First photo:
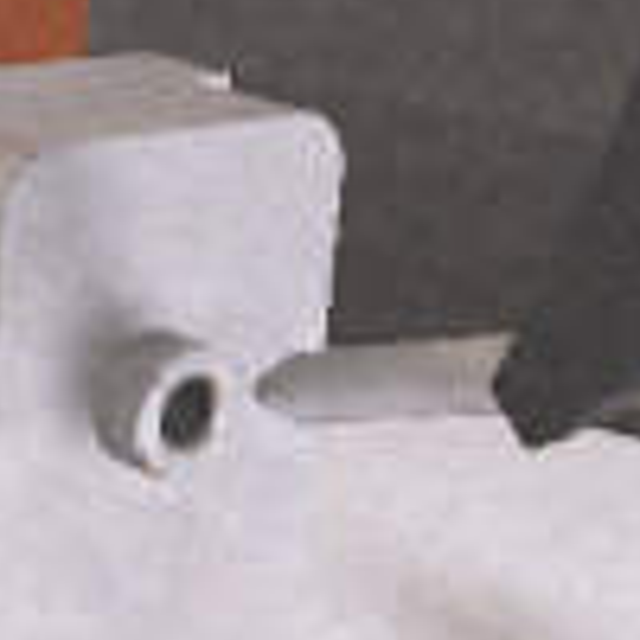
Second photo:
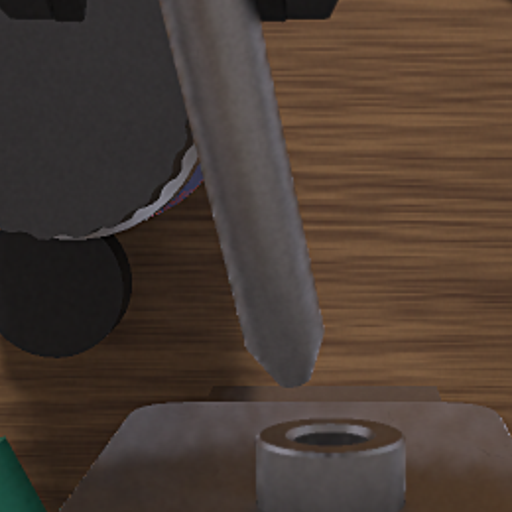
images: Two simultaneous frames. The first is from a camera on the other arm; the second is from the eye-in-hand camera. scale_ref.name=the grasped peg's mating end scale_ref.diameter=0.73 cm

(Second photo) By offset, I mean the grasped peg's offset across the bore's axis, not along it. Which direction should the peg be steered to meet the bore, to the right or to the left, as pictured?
It should be steered to the right.

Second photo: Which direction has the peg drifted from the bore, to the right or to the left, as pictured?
It has drifted to the left.

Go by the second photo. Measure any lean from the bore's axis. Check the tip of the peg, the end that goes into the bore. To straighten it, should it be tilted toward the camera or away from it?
Toward the camera

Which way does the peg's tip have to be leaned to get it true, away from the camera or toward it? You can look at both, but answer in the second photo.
Toward

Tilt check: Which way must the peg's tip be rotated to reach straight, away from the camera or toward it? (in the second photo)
The tip must be rotated 18° toward the camera.

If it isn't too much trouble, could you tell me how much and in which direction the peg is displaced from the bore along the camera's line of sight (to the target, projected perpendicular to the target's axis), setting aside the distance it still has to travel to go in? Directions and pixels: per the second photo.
3.9 mm toward the camera

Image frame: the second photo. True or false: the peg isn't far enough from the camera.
True

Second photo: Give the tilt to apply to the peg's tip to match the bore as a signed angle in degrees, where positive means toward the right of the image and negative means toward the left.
-10°

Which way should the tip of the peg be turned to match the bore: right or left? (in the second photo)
Left
